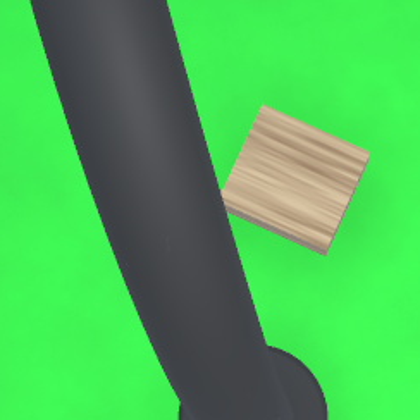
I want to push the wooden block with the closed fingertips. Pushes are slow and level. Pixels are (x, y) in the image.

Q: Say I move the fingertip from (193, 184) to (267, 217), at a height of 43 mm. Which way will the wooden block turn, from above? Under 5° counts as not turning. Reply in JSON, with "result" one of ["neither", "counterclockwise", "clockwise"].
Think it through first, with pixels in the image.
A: In the image, it goes mostly right.
The center of mass is at (294, 181).
The push's line passes below the center of mass.
Pushing right, below the center of mass, turns it counterclockwise.
Answer: {"result": "counterclockwise"}
